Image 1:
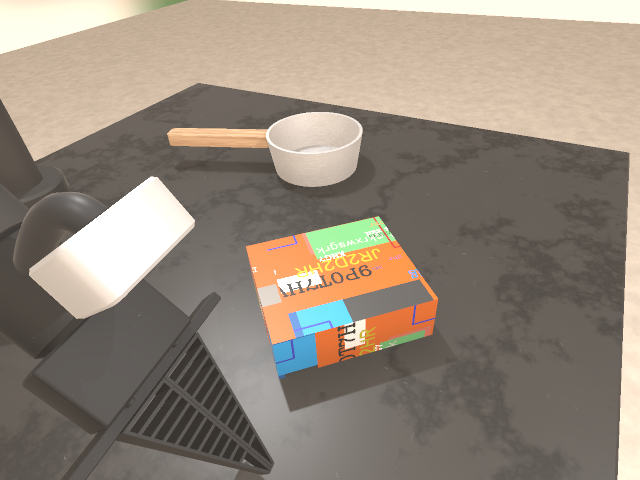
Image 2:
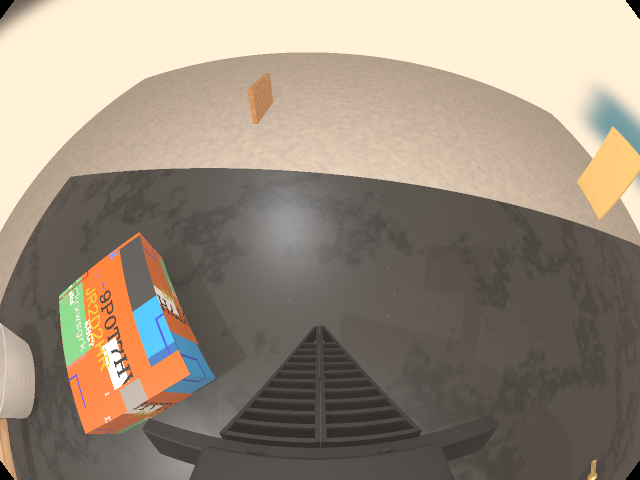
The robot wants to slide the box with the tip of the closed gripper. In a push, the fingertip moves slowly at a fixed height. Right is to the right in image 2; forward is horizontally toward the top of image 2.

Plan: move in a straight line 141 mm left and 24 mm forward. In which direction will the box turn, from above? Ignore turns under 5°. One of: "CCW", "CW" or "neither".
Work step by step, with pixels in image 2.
The push goes from (319, 332) to (129, 281).
In image 2, it goes mostly left.
The center of mass is at (119, 336). Projected to the push's height, it's at (109, 331).
The push's line passes above the center of mass.
Pushing left, above the center of mass, turns it counterclockwise.
Answer: CCW

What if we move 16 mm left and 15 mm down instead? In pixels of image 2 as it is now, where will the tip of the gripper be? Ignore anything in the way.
(292, 336)

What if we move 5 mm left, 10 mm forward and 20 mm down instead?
(312, 323)
